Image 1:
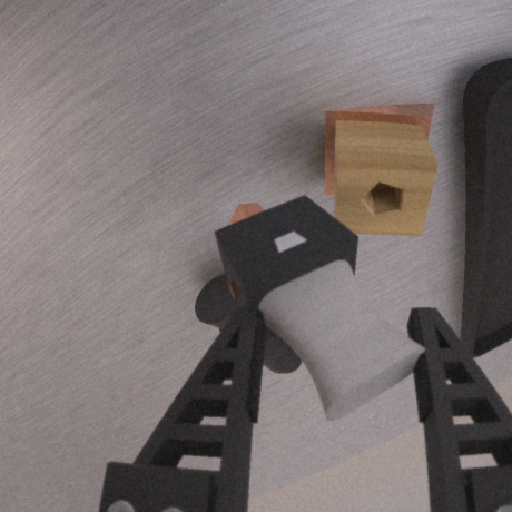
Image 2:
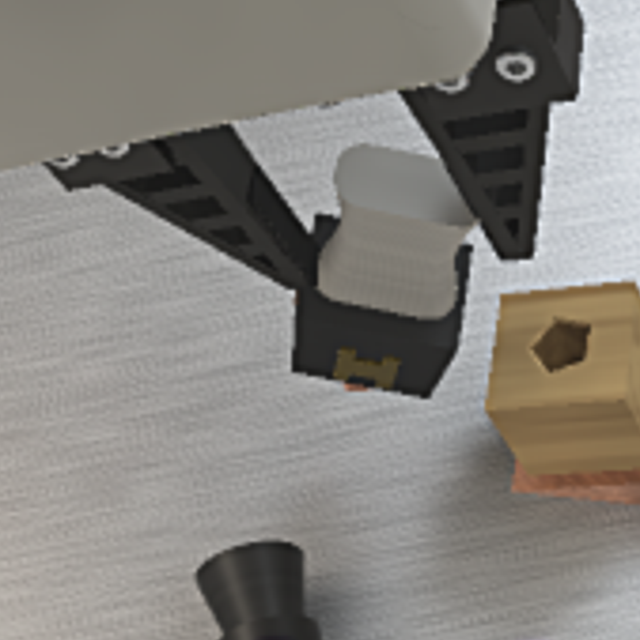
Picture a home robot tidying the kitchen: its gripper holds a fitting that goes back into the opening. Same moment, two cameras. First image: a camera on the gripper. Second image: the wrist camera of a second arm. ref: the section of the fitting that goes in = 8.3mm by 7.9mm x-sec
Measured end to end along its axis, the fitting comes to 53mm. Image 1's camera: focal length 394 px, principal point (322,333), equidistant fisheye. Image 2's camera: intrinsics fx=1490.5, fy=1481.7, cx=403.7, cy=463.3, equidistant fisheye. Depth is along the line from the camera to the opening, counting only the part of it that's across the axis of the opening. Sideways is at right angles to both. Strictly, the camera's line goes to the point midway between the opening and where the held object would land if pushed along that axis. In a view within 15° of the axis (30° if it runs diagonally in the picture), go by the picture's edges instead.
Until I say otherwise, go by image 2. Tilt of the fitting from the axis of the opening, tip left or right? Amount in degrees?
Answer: 25° left

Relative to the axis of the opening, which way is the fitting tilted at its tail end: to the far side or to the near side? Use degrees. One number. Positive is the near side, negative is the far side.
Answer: 21

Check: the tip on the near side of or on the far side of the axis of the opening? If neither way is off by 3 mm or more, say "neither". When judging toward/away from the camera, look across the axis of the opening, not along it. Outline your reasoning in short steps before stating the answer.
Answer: Image 2: tip at (359,372), opening at (560,344)
Image 1: tip at (244,215), opening at (383,200)
Let g be the gap along the axis, d the offset away from image 2's camera, and s the offset to the right in image 2
s ≈ -29.1 mm
In image 2 it looks 11.9 mm out along the axis: 0.62 g + 0.78 d + 0.08 s = 11.9
In image 1 it looks -3.3 mm out along the axis: 0.59 g - 0.76 d - 0.28 s = -3.3
Solving: g = 2.0 mm, d = 16.6 mm
Final answer: far side

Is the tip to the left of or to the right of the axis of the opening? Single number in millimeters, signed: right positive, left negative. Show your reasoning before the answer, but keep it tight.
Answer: Tip at (359,372), opening at (560,344)
Gap along the axis ≈ 2.0 mm
Pushed straight in, it lands at (364,379)
Its miss has a component of 182.6 px left
Scale that way ≈ 6.28 px/mm
Offset = 182.6 / 6.28 = 29.1 mm
Final answer: -29.1

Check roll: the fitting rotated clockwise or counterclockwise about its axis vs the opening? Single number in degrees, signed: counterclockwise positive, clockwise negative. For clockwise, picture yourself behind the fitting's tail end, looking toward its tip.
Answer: 1
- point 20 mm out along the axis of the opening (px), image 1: (394,257)
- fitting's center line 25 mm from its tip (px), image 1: (296,280)
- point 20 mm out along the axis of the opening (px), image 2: (518,270)
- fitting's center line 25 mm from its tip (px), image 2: (381,293)
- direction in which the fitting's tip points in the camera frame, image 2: [-0.16, 0.42, 0.89]
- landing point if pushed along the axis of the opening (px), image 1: (246,210)

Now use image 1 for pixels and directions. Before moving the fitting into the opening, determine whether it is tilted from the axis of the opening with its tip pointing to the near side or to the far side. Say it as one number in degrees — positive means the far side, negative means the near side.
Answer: 0
